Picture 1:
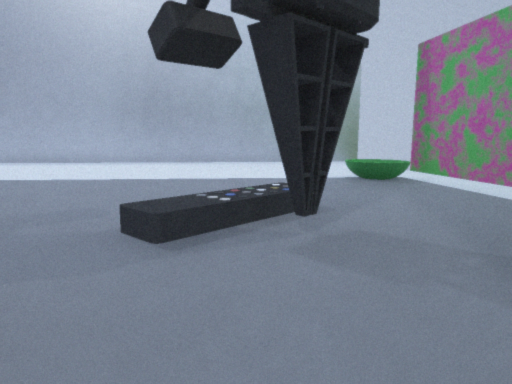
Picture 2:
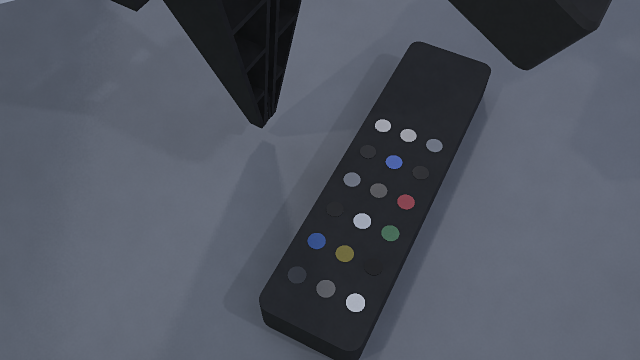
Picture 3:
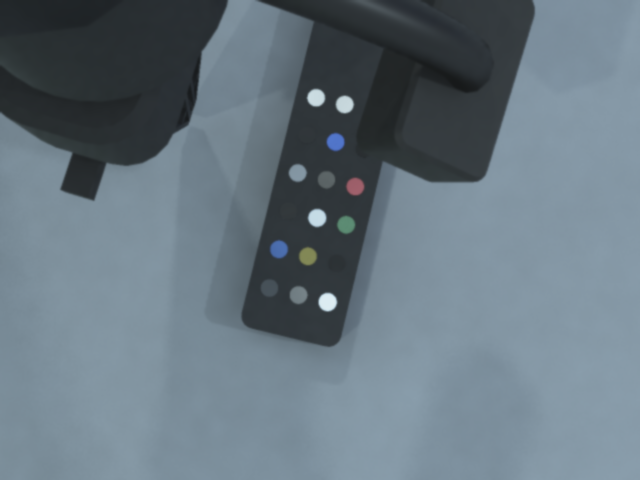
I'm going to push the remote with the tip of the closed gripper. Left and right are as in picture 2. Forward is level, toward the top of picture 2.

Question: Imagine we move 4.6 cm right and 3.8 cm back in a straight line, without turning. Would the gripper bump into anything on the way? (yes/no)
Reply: yes
